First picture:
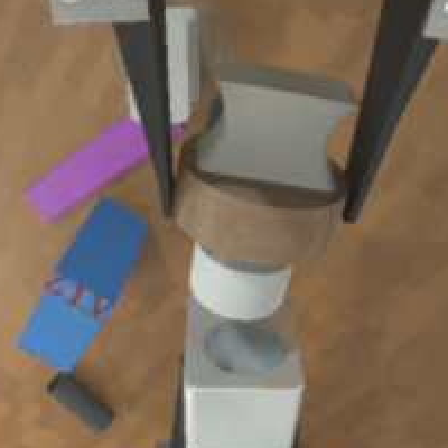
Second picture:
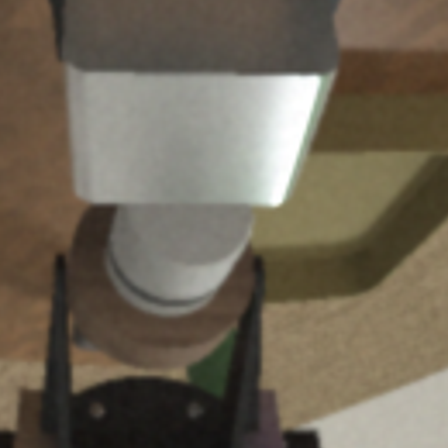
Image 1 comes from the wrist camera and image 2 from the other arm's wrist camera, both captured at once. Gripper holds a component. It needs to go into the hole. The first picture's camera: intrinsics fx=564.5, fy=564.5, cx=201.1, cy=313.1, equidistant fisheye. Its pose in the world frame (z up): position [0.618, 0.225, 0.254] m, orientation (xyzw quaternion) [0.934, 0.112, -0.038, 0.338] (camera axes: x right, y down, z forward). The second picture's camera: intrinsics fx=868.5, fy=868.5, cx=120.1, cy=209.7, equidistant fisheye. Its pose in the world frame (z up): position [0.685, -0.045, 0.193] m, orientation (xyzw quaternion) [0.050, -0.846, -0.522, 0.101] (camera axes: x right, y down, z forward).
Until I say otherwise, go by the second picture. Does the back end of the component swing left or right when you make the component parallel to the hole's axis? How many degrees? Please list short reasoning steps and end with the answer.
Leading end at (189, 206)
50 mm back along its center line: (148, 294)
If it were straight, that would be at (174, 293)
The difference has a component of 25.8 px left
At about 3.67 px/mm, that's 25.8 / 3.67 = 7.0 mm
Its back end leans asin(7.0 / 50) = 8° that way, so its leading end points right
Answer: right, 8°
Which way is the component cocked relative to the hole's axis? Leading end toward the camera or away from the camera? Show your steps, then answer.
Leading end at (189, 206)
50 mm back along its center line: (148, 294)
If it were straight, that would be at (174, 293)
The difference has a component of 4.9 px toward the camera
At about 3.38 px/mm, that's 4.9 / 3.38 = 1.4 mm
Its back end leans asin(1.4 / 50) = 2° that way, so its leading end points away from the camera
Answer: away
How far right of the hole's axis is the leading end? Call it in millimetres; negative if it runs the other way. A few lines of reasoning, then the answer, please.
Leading end at (189, 206), hole at (175, 109)
Gap along the axis ≈ 29.8 mm
Pushed straight in, it lands at (202, 133)
Its miss has a component of 29.5 px right
Scale that way ≈ 5.18 px/mm
Offset = 29.5 / 5.18 = 5.7 mm
Answer: 5.7
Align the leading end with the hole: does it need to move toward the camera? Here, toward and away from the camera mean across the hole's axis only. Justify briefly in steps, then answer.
The second picture: leading end at (189, 206), hole at (175, 109)
The first picture: leading end at (236, 289), hole at (246, 345)
Let g be the gap along the axis, d the offset away from the second picture's camera, and s the offset to the right in the second picture
s ≈ 5.7 mm
In the second picture it looks 21.0 mm out along the axis: 0.57 g - 0.82 d + 0.02 s = 21.0
In the first picture it looks 17.3 mm out along the axis: 0.72 g + 0.67 d - 0.17 s = 17.3
Solving: g = 29.8 mm, d = -4.8 mm
Answer: no
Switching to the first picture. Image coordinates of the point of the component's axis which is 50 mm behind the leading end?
(270, 145)
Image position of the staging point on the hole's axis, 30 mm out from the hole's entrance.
(251, 278)
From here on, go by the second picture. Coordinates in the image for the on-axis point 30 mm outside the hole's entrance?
(166, 185)
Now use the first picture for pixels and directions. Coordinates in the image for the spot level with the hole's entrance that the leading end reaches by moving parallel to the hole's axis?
(232, 355)
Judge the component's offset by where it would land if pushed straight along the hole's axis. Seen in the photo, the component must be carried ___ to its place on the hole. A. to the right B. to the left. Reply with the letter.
A
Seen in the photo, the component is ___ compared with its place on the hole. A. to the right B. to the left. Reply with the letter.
B
